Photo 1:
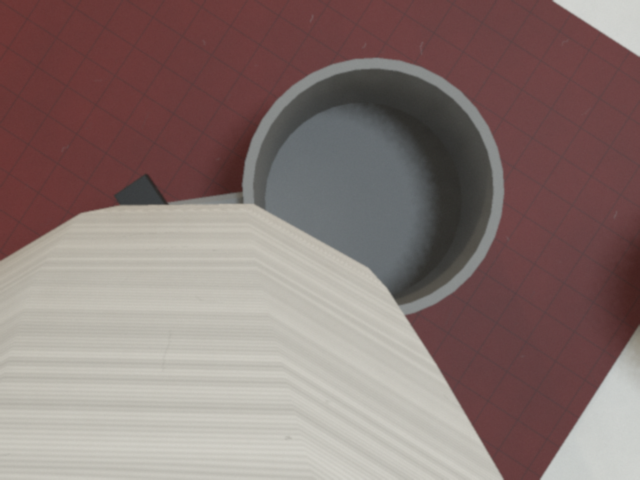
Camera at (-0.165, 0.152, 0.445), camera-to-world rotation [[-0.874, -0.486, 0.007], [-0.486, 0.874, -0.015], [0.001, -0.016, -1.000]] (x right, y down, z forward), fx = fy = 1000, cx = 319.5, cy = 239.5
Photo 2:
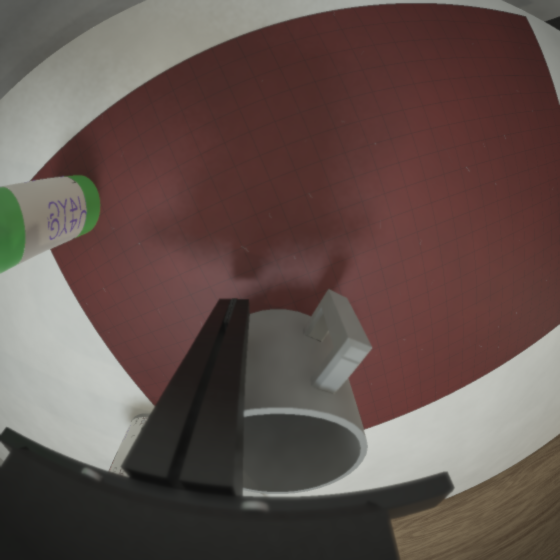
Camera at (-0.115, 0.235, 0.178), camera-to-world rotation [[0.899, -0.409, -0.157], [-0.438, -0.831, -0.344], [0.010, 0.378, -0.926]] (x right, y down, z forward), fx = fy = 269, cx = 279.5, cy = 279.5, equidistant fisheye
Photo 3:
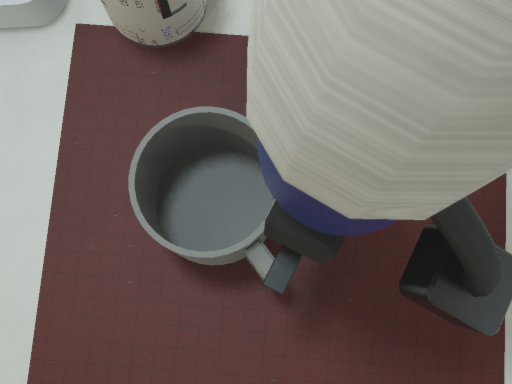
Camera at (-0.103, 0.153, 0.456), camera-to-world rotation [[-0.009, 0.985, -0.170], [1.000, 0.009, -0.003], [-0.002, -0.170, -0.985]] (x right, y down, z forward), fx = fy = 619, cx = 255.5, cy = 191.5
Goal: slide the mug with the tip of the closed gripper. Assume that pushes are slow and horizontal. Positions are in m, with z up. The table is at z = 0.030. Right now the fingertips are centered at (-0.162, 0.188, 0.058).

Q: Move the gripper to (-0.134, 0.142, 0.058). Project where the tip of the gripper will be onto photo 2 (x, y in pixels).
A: (319, 350)

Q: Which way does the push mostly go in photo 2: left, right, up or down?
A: right

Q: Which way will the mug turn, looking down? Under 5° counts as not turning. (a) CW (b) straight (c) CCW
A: a
